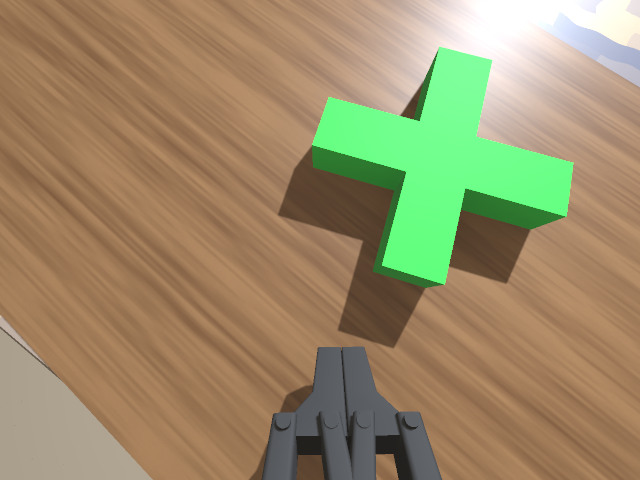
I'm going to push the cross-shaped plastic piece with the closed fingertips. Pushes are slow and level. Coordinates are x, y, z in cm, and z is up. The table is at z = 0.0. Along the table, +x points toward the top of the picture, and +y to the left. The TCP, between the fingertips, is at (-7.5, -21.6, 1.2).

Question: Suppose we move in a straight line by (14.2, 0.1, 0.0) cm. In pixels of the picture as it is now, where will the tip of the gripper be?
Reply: (334, 68)

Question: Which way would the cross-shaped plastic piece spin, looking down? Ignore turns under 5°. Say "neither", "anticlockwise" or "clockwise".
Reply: clockwise

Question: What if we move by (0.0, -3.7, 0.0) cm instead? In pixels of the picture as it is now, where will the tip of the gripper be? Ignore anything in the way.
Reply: (429, 357)

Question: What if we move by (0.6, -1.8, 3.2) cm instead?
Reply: (407, 355)
